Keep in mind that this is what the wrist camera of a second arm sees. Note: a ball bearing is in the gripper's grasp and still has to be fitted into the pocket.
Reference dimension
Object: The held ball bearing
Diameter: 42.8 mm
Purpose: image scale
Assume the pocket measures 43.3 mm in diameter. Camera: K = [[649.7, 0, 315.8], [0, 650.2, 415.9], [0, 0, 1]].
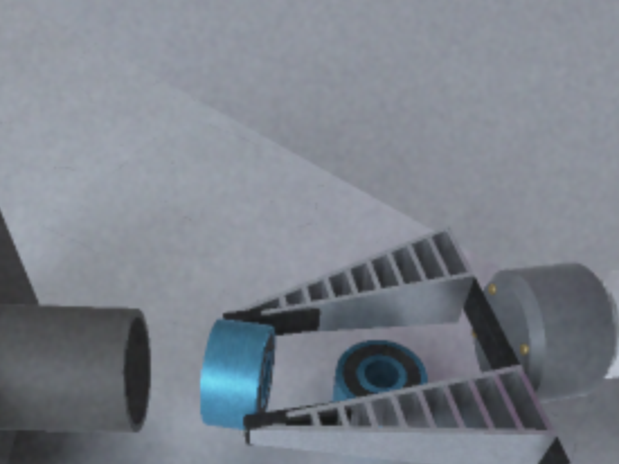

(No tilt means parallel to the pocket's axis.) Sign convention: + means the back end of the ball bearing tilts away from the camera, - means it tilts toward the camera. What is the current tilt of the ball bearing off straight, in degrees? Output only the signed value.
-5.7

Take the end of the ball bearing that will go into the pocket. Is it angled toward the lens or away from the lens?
Away from the lens

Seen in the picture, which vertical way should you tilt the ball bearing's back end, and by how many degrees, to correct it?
Up, 6.3°

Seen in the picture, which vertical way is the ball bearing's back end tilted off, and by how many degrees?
Down, 6.3°
